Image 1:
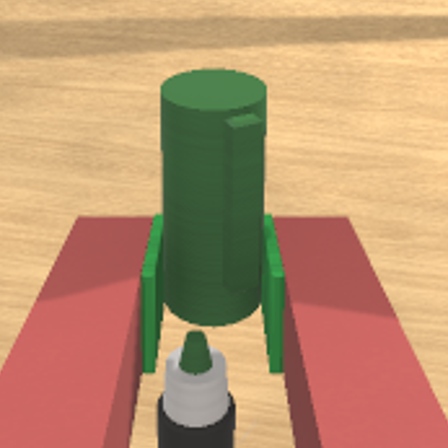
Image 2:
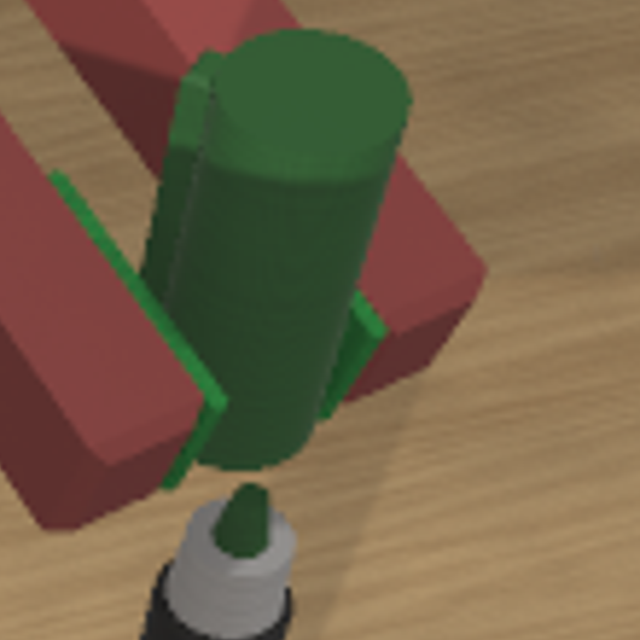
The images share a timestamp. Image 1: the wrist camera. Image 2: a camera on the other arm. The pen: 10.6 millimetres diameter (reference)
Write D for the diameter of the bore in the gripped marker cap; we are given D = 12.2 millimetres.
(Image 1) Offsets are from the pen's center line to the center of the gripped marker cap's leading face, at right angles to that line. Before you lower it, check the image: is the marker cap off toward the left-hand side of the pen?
No
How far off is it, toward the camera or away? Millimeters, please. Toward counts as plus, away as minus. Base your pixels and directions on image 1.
+3 mm
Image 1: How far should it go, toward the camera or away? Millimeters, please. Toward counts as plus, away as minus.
-3 mm
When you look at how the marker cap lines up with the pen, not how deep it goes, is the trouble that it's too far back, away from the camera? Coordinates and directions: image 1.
No
